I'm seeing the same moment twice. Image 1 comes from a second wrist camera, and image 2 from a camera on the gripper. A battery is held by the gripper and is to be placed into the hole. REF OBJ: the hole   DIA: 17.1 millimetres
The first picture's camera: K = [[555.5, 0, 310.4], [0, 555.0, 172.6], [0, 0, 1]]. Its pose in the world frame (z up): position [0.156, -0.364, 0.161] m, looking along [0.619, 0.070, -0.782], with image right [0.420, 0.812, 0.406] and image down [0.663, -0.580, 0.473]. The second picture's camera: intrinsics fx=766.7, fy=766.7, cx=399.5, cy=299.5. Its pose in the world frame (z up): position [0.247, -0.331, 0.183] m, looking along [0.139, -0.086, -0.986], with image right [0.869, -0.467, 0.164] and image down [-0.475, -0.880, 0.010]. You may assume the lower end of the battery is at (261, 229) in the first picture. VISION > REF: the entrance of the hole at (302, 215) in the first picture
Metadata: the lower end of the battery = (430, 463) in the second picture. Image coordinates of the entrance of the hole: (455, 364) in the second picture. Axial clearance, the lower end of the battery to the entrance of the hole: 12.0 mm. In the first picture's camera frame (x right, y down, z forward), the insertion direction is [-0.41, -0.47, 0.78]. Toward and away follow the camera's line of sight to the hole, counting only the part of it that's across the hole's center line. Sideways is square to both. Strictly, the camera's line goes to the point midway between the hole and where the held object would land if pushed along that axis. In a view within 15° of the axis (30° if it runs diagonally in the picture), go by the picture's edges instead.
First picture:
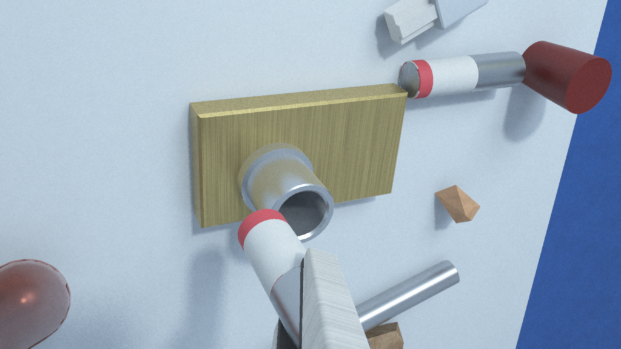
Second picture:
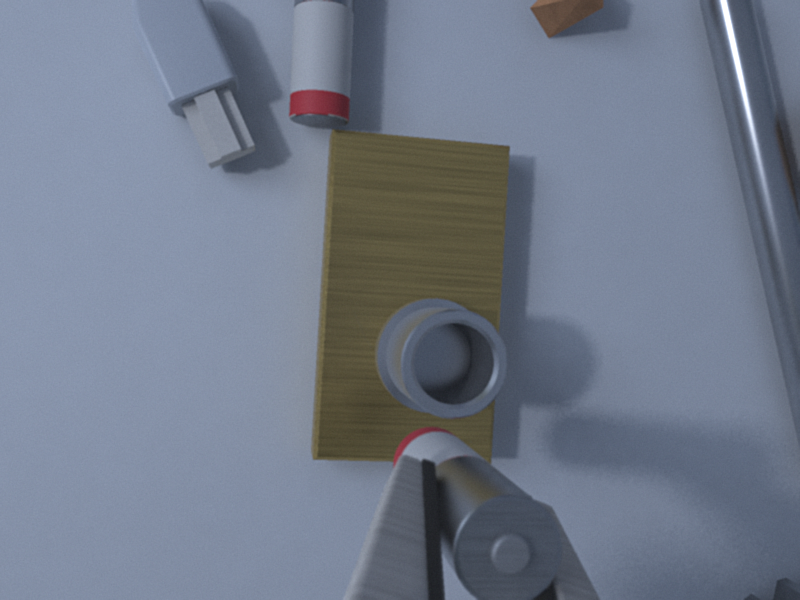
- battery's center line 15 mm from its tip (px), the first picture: (280, 261)

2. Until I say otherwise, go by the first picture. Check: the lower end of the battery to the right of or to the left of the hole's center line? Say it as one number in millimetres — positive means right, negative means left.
-12.4

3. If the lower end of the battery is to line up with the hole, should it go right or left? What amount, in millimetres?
12.4 mm right

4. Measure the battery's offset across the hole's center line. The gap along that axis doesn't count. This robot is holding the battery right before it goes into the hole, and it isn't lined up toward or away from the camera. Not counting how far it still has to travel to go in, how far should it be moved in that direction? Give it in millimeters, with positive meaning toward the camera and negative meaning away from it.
-14.9 mm
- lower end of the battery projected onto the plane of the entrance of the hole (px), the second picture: (418, 450)
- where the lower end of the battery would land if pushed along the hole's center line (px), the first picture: (248, 207)
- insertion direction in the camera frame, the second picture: [-0.16, -0.01, 0.99]
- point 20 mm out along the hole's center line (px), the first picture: (329, 252)
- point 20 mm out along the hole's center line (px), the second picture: (481, 374)
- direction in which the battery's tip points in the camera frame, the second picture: [-0.16, -0.01, 0.99]

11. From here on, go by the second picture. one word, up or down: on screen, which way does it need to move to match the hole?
up

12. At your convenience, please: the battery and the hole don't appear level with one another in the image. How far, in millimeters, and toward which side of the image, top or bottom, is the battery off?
Toward the bottom, 17.7 mm
